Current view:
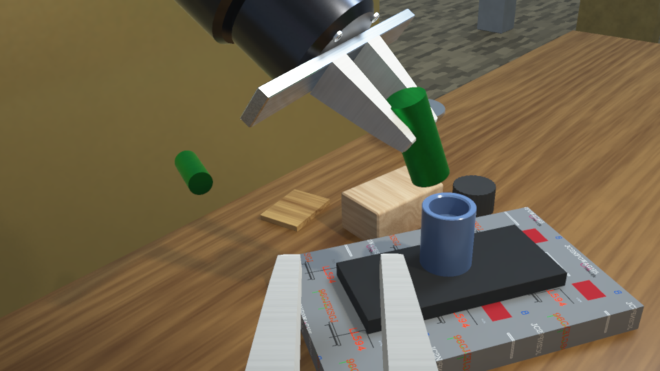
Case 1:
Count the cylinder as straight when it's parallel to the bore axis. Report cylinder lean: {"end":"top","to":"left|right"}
{"end":"top","to":"left"}
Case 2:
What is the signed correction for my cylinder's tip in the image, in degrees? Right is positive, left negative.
-17°
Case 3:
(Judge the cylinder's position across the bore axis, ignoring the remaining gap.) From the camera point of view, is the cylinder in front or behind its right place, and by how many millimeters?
In front, 17.1 mm
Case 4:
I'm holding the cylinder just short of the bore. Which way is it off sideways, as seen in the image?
Left.
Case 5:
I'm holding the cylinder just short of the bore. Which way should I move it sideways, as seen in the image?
Right.
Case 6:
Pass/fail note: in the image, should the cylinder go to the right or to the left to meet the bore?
To the right
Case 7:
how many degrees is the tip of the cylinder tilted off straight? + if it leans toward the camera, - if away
-7°
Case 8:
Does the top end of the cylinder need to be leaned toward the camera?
No
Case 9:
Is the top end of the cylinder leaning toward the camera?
Yes
